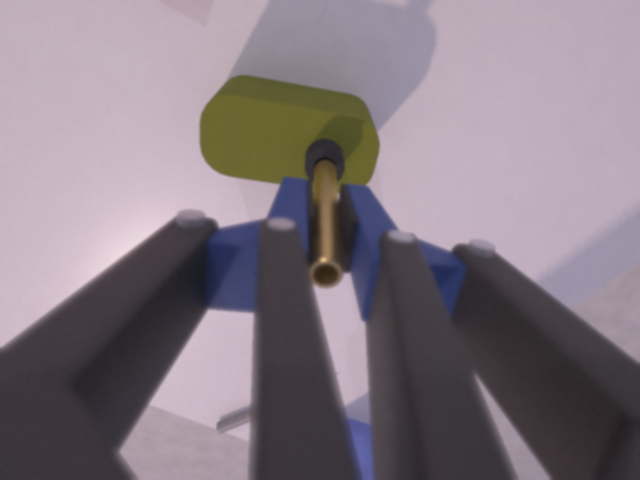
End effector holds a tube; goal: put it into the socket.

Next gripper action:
Tilt the tube's rear end 4 deg farther from the camera, pivoting on its tip. Shift the tube 0.7 mm farther from the camera. Then slide it straight in.
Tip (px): [325, 170]
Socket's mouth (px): [324, 167]
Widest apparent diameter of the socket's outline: 22 px
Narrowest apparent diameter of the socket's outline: 21 px
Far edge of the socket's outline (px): [324, 178]
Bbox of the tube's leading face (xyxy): [314, 160, 336, 181]
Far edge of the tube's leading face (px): [325, 181]
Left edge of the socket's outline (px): [313, 168]
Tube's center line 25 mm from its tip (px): [325, 200]
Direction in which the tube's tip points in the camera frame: [0.00, -0.51, 0.86]
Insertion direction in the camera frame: [-0.01, -0.57, 0.82]
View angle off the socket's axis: 23 deg
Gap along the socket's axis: 4.4 mm
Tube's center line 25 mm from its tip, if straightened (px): [326, 205]
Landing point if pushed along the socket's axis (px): [325, 165]
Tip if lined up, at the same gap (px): [324, 172]
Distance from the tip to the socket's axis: 0.7 mm
